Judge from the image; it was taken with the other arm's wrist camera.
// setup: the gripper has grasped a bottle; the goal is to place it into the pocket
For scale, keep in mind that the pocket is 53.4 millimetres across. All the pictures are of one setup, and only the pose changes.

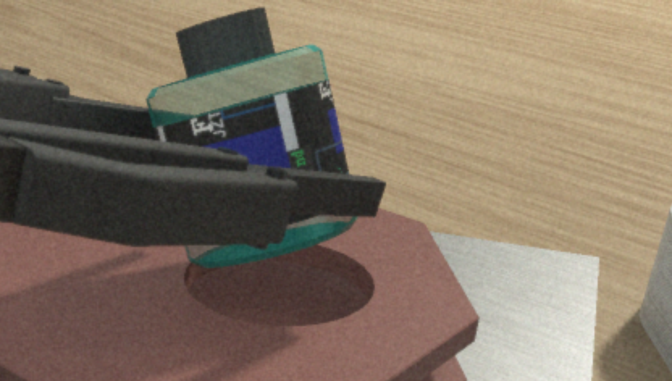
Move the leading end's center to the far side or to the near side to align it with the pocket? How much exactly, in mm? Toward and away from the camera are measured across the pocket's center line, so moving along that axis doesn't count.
2.1 mm to the far side
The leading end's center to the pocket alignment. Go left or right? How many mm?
2.1 mm right
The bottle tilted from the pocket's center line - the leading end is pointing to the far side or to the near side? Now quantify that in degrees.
16 degrees to the near side
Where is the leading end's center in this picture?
(273, 243)

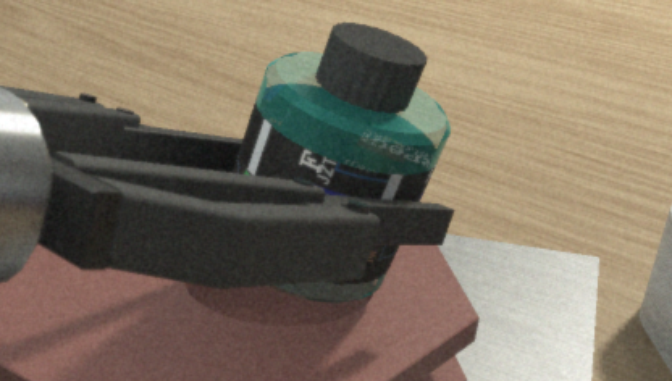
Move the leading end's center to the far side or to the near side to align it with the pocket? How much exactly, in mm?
5.1 mm to the far side
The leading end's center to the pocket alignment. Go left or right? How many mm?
4.7 mm left
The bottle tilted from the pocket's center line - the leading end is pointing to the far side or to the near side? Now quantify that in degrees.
3 degrees to the far side
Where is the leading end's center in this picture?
(297, 255)

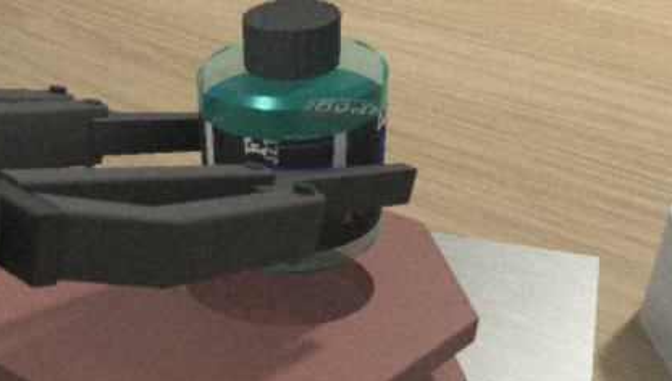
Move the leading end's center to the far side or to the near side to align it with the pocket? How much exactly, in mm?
3.2 mm to the near side
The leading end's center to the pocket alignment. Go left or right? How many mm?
2.8 mm left
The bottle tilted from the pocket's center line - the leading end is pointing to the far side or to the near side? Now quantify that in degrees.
5 degrees to the far side
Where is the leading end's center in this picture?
(292, 232)

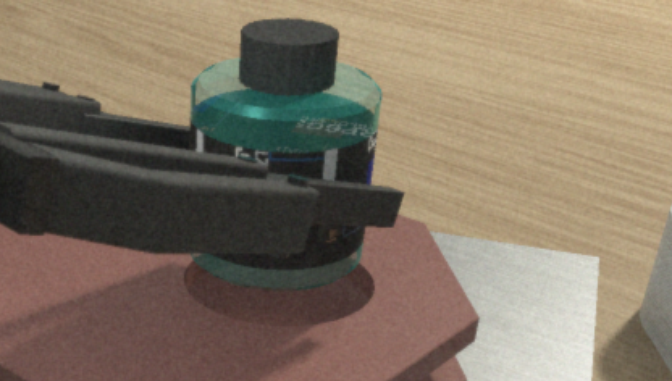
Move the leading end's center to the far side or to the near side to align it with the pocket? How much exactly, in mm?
1.7 mm to the far side
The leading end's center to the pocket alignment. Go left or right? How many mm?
1.9 mm right
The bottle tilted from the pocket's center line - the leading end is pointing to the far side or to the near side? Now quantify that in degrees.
1 degree to the far side
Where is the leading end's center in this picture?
(273, 253)

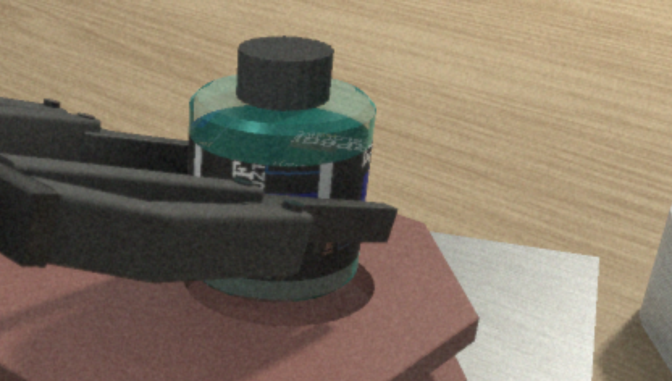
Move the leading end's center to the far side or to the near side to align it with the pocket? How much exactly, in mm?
0.7 mm to the near side
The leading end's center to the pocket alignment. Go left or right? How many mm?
2.4 mm right
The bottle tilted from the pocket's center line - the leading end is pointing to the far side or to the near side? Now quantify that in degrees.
0 degrees
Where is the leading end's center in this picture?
(270, 265)

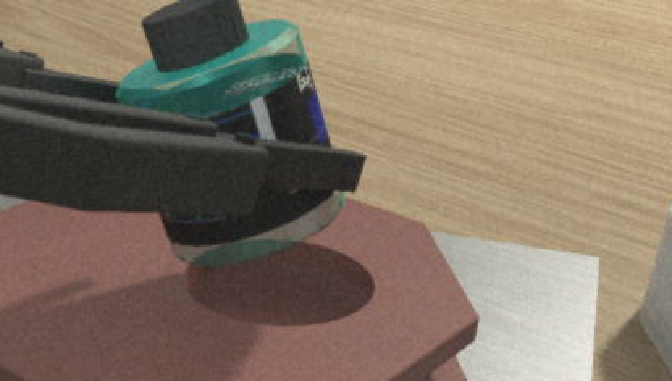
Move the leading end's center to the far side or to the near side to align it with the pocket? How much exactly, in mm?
6.6 mm to the far side
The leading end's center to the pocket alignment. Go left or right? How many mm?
6.1 mm right
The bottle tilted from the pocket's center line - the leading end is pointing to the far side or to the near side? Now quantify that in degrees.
2 degrees to the near side
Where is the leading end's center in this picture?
(259, 228)

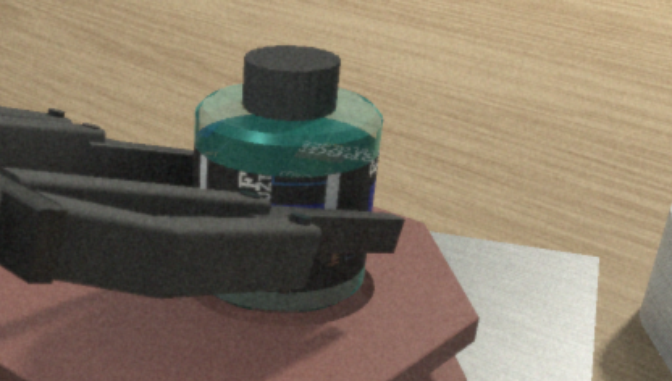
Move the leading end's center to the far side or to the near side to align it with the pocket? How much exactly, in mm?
2.4 mm to the far side
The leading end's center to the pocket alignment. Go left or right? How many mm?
0.7 mm right
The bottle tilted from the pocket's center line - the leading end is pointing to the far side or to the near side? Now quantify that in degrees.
0 degrees
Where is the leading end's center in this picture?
(276, 275)

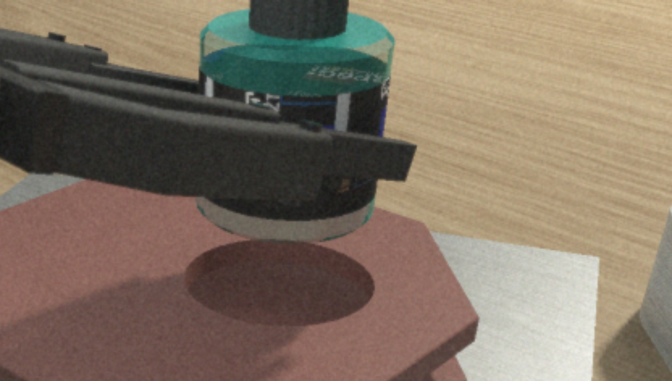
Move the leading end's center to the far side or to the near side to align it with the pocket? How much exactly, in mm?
0.0 mm
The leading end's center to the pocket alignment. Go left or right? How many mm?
0.0 mm
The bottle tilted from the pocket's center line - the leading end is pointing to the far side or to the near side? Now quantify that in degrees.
0 degrees
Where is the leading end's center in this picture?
(283, 209)
